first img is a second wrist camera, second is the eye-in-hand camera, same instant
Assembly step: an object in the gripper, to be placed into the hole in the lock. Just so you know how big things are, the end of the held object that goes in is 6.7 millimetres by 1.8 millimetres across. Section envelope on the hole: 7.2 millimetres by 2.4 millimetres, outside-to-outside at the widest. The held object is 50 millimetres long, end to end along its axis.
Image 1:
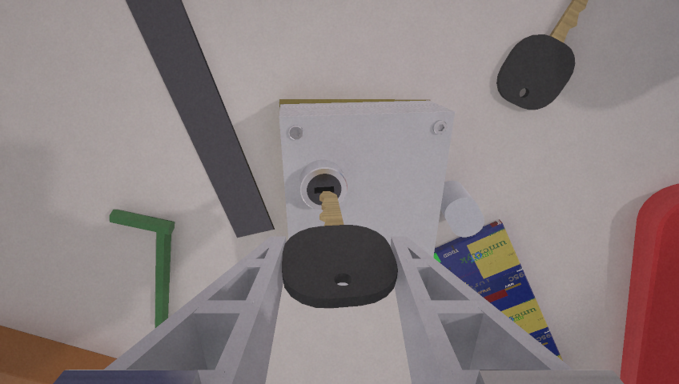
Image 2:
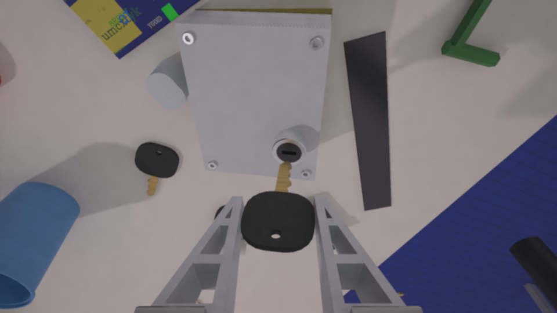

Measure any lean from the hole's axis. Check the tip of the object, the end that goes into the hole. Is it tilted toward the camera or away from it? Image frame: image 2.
Away from it
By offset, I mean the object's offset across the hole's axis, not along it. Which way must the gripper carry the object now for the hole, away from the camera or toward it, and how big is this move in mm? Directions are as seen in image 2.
Toward the camera, 1.4 mm.
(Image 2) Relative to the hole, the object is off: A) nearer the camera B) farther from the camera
B
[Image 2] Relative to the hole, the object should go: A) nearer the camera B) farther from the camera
A
